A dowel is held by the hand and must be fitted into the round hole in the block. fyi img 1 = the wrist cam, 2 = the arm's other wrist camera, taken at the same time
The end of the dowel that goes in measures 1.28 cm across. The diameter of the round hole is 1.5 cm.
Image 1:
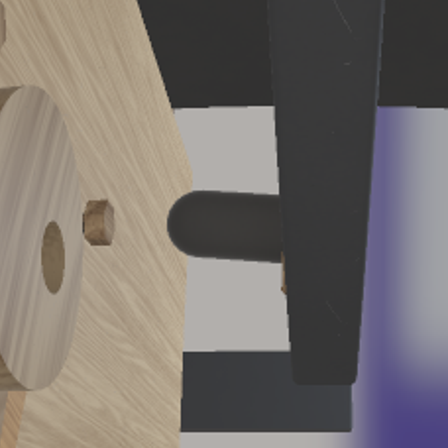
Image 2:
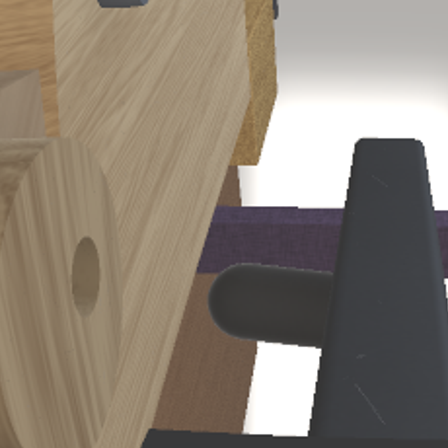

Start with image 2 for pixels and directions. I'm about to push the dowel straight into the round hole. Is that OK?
Not yet. Swing the dowel's tail end 5° up in the image and 3° towards the camera, pivoting on its tip. Move the dowel 3 mm up in the image and 8 mm away from the camera. Then slide it straight in.
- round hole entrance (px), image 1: [53, 257]
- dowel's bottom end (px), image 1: [168, 222]
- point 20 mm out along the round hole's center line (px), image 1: [148, 254]
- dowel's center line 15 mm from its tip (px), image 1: [246, 226]
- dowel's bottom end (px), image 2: [208, 297]
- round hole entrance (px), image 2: [86, 277]
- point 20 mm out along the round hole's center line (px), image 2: [190, 279]
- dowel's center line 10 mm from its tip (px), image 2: [267, 303]
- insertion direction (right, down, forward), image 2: [-1.00, -0.02, 0.02]
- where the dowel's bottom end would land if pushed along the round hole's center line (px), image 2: [69, 293]
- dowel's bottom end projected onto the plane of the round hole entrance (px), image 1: [42, 227]

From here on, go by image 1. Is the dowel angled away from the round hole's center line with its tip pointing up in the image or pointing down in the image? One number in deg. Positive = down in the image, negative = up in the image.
-5

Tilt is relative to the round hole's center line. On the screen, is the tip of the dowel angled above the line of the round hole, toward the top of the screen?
Yes
